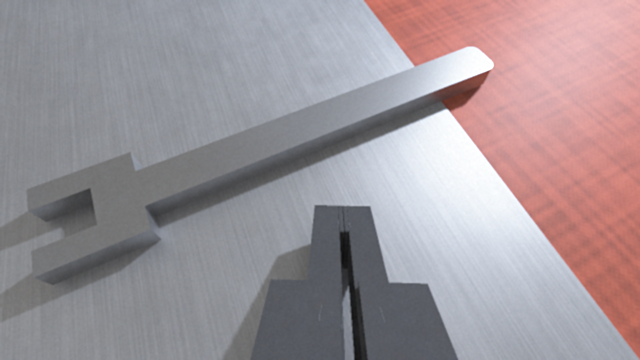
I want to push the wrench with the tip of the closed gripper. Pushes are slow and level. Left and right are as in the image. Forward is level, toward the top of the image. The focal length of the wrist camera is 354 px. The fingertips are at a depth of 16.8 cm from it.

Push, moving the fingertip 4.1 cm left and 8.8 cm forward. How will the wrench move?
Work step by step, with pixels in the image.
The push goes from (341, 222) to (269, 88).
In the image, it goes mostly up.
The center of mass is at (271, 145).
The push's line passes right of the center of mass.
Pushing up, right of the center of mass, turns it counterclockwise.
Answer: It slides, and turns counterclockwise by about 20° (seen from above).

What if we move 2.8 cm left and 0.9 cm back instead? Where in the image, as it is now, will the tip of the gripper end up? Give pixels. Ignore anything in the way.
(281, 241)

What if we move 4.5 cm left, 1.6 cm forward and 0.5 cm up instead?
(248, 188)

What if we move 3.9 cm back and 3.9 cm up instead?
(350, 284)

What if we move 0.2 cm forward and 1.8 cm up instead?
(343, 201)
